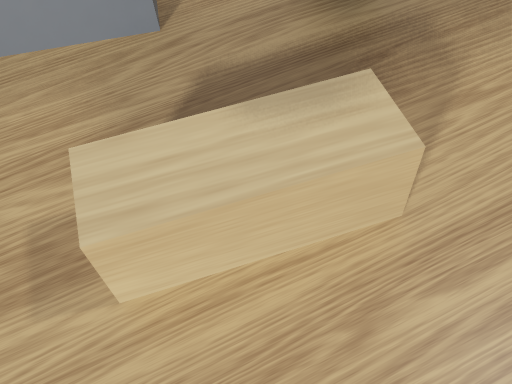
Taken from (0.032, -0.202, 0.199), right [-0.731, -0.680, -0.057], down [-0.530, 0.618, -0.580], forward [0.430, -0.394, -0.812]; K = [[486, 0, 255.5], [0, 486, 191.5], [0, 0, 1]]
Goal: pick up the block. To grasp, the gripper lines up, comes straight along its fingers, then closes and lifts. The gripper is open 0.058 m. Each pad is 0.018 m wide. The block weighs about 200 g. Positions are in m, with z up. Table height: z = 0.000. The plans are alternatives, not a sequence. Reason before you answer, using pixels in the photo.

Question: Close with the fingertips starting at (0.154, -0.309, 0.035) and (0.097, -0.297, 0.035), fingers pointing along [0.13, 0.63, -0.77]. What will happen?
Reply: Open fingertips: (240, 115) and (320, 196)
Their height above the table: 0.035 m
Way in: a finger hits the block at (368, 149).
Answer: A finger hits the block on the way in.

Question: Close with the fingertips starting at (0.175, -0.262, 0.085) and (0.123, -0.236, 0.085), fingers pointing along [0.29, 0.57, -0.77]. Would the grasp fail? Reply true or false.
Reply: Open fingertips: (98, 64) and (131, 181)
Their height above the table: 0.085 m
Way in: clear.
Between the pads: nothing. They close 0.038 m short of it.
Answer: true

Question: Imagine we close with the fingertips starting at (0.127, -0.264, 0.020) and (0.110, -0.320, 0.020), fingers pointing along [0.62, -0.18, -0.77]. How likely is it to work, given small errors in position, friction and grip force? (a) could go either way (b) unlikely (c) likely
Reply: Open fingertips: (217, 227) and (327, 169)
Their height above the table: 0.020 m
Way in: a finger hits the block at (382, 159).
Answer: b
